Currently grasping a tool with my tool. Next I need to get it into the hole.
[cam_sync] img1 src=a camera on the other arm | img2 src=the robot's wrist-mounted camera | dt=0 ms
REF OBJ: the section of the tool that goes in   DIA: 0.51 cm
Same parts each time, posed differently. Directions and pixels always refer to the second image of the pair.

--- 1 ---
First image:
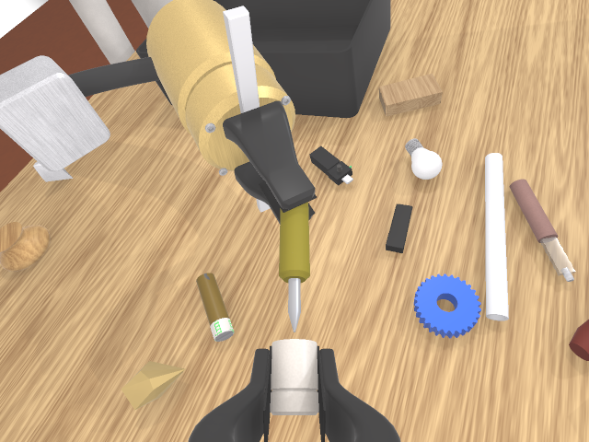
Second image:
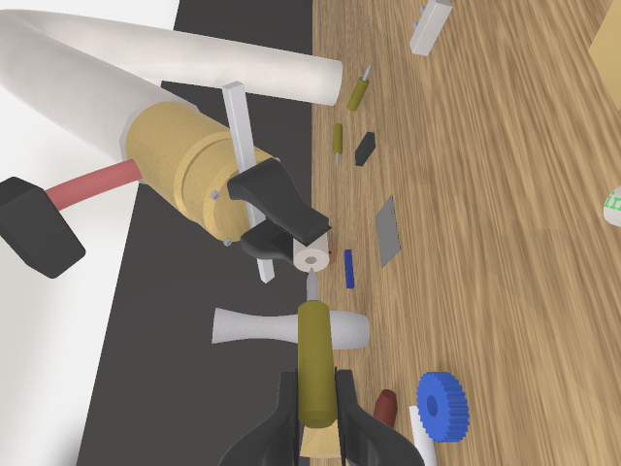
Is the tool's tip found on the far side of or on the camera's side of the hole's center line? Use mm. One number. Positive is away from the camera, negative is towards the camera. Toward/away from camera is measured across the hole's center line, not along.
0.0

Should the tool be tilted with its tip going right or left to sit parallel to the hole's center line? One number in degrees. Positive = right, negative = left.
0.0

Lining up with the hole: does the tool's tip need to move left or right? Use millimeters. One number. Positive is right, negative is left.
0.0
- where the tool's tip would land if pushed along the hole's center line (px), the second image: [311, 260]
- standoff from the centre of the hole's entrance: 4.2 mm

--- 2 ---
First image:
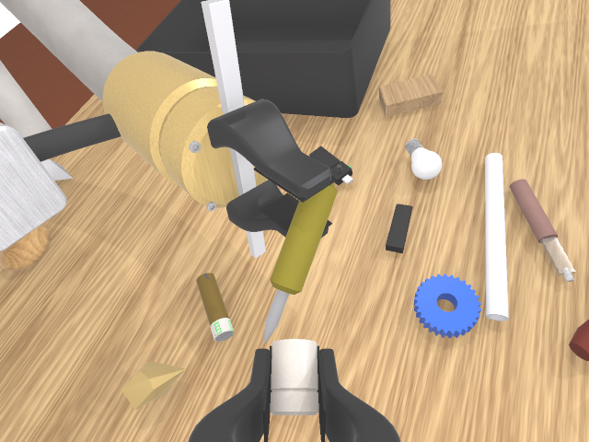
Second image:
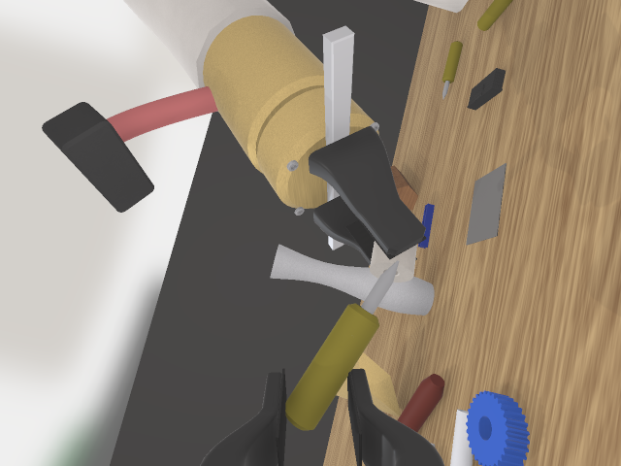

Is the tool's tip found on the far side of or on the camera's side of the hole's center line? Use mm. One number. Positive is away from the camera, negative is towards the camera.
-11.6

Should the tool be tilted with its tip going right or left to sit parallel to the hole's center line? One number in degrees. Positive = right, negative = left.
-23.8

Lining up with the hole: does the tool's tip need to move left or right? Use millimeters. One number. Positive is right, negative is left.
-1.9
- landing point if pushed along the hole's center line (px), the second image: [398, 260]
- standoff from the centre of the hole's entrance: 0.3 mm

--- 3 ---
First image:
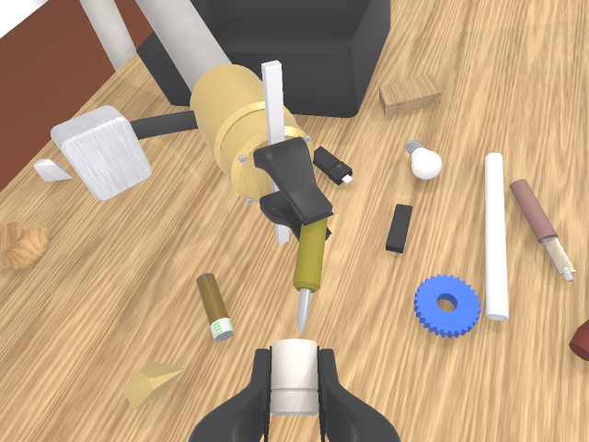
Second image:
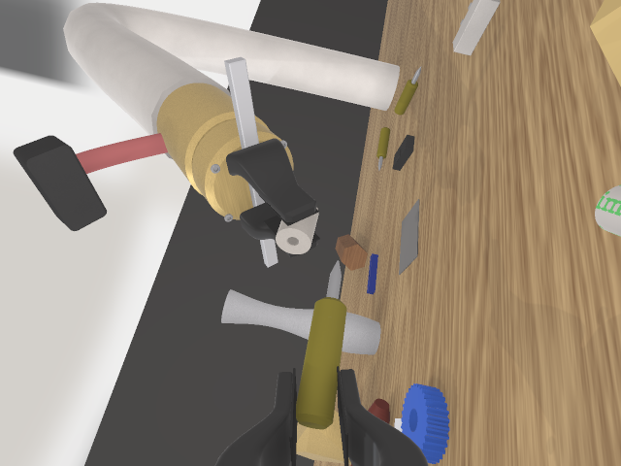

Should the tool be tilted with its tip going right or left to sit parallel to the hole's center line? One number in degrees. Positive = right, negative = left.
1.1

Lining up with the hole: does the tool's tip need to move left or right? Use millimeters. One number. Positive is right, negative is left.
-22.3
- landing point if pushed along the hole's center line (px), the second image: [339, 249]
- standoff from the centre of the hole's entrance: 7.2 mm

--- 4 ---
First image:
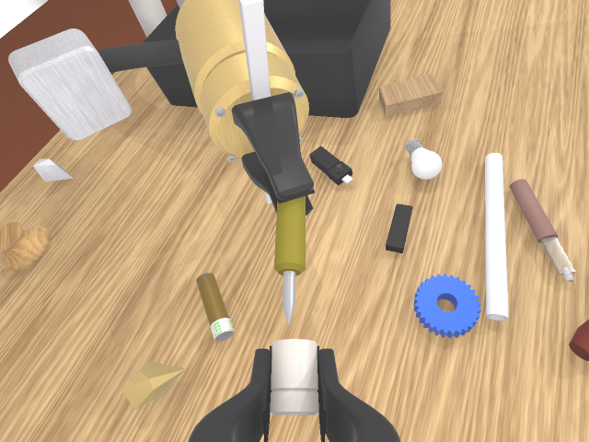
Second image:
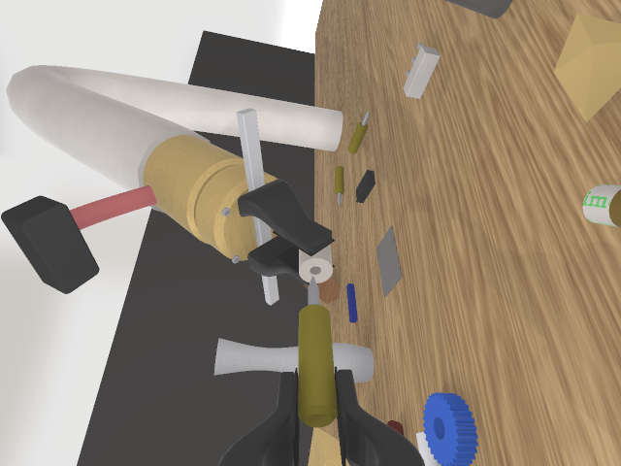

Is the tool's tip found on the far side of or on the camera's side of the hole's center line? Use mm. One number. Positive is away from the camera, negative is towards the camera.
-2.4

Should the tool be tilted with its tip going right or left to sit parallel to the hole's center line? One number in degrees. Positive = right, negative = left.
-0.4

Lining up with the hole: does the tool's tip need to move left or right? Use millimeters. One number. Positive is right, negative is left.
1.6
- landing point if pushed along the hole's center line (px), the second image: [312, 267]
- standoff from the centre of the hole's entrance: 6.7 mm
